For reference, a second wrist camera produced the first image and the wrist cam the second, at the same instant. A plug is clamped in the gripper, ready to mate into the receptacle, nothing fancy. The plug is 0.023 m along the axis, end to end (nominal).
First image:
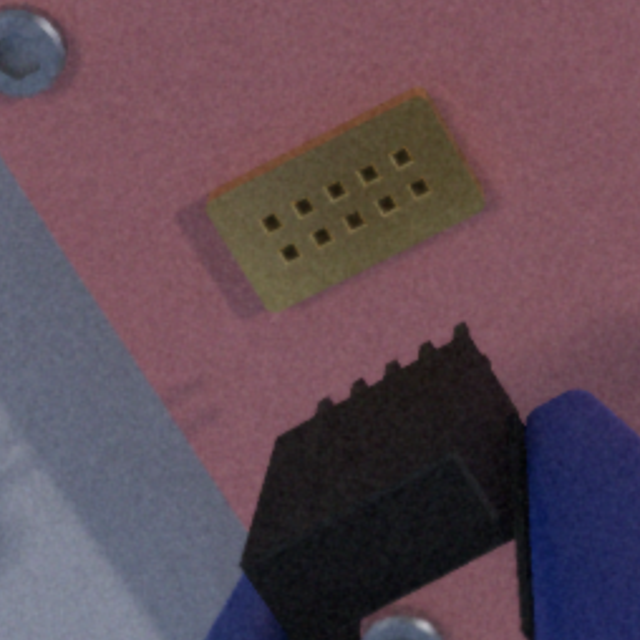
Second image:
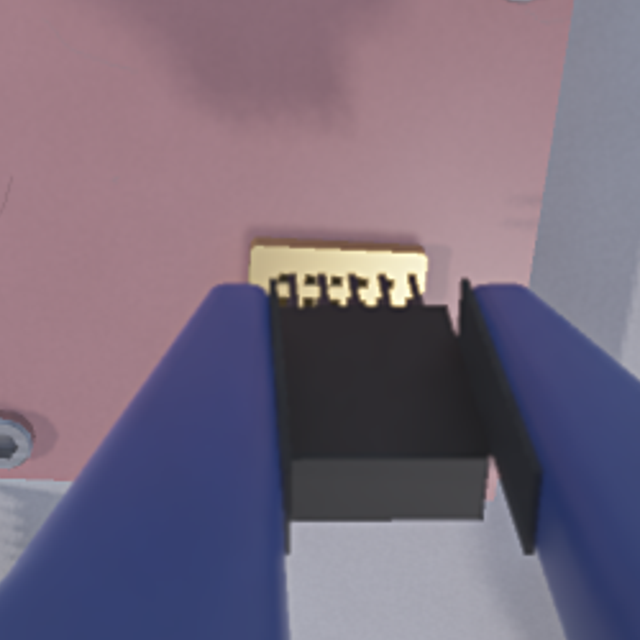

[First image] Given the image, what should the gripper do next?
Swing the plug's rear end 3 degrees right and 4 degrees away from the camera, pivoting on its tip. Twist it 3 degrees clockwise, as seen from its rear end. Shift the plug 4.6 mm left and 6.5 mm toward the camera. Then guide it straight in.
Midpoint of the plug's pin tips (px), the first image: (404, 382)
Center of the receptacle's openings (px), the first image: (345, 206)
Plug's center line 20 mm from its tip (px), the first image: (380, 525)
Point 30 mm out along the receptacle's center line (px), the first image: (324, 415)
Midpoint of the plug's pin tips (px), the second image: (350, 288)
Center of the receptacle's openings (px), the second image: (335, 293)
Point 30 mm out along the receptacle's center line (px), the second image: (370, 499)
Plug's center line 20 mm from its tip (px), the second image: (380, 454)
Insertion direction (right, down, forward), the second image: [0.00, -0.33, 0.94]
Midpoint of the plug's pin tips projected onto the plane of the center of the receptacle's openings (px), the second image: (337, 220)
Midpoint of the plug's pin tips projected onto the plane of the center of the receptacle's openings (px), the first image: (406, 296)

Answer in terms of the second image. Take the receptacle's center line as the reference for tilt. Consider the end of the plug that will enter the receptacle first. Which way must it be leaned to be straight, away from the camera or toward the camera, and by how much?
Away from the camera, 5°
